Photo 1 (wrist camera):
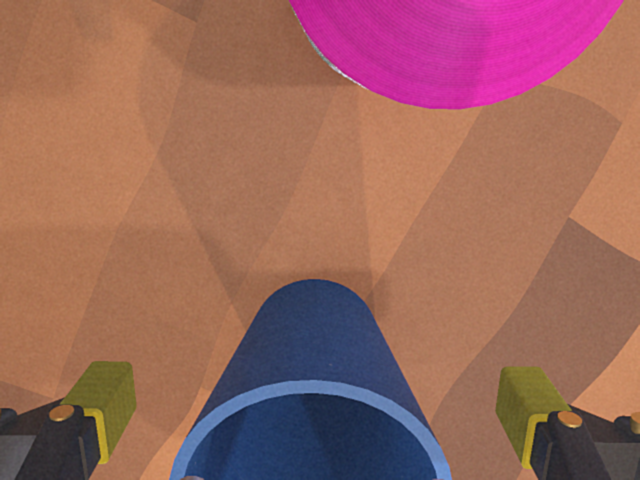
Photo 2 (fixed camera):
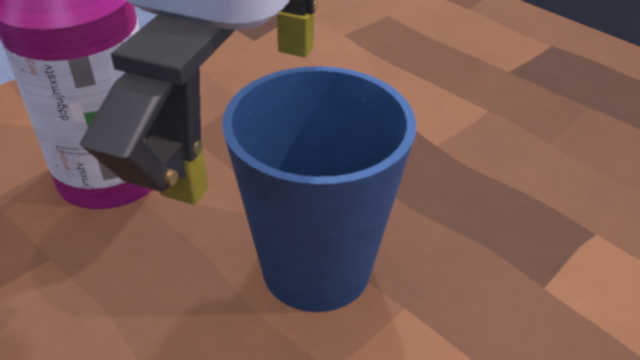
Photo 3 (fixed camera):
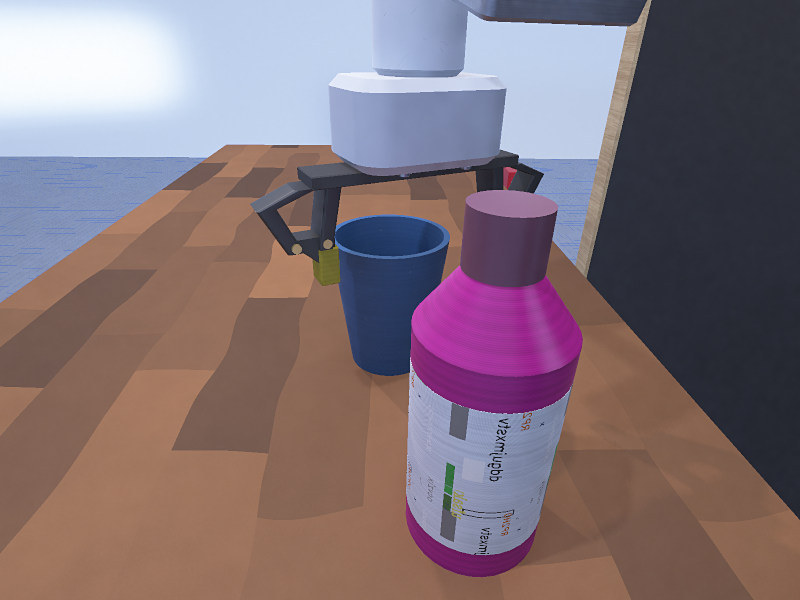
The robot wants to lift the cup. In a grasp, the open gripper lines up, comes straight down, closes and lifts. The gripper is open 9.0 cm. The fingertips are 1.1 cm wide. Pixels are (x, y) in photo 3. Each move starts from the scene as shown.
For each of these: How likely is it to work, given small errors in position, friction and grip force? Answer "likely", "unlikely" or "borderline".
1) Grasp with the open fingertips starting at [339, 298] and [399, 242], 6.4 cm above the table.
likely
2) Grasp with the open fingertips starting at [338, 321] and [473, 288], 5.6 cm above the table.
unlikely
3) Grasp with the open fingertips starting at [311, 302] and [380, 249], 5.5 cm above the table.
unlikely
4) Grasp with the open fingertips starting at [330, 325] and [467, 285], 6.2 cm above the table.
unlikely
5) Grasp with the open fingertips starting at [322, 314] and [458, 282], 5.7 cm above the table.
borderline
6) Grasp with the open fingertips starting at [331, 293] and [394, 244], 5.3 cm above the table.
unlikely
